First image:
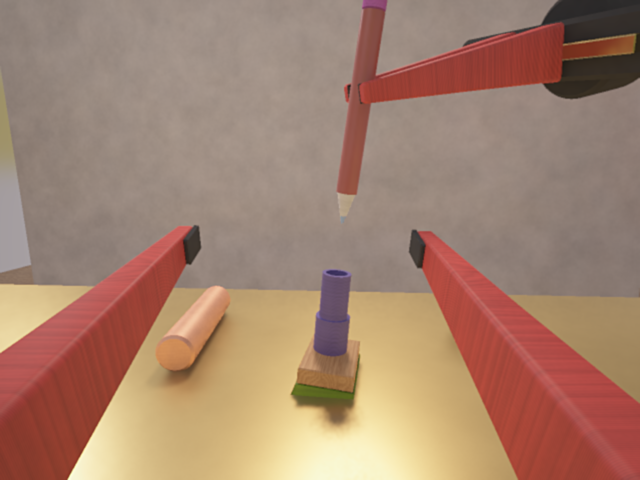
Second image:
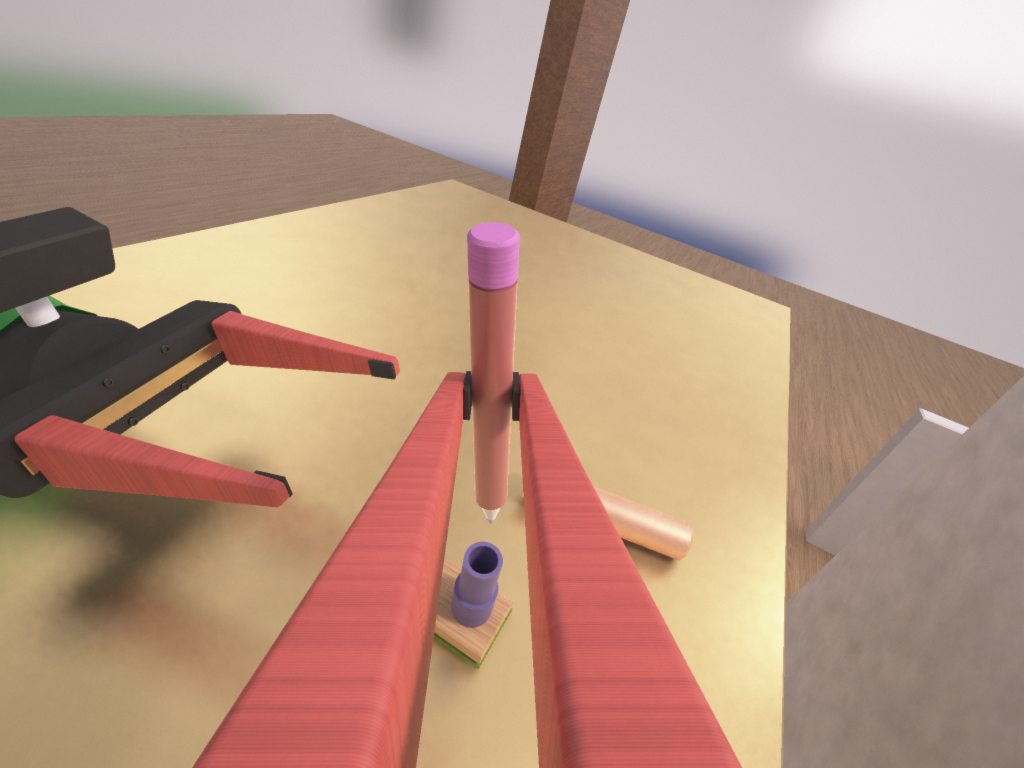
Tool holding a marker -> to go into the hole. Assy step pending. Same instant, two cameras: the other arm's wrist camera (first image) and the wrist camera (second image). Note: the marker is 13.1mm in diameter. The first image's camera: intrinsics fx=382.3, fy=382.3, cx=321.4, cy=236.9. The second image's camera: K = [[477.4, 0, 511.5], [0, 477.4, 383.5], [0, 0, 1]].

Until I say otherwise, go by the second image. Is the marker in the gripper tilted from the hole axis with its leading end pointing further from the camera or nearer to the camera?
Further

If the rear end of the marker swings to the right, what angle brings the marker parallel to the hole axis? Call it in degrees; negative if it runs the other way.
7

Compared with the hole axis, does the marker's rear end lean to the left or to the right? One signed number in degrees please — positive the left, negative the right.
7

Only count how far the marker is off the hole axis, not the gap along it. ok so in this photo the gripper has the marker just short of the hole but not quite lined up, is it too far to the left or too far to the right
too far to the left
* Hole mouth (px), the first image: (336, 273)
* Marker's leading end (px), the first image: (342, 223)
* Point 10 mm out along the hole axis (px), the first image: (338, 258)
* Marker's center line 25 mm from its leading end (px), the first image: (347, 183)
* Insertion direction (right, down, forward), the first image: [-0.08, 0.98, 0.18]
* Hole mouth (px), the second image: (483, 559)
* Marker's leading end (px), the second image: (490, 522)
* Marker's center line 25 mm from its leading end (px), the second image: (491, 488)
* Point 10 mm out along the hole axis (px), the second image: (486, 549)
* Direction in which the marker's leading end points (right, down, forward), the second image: [-0.03, 0.74, 0.67]
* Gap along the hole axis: 32.7 mm
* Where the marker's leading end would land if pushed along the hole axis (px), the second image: (481, 559)
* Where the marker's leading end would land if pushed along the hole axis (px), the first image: (337, 273)
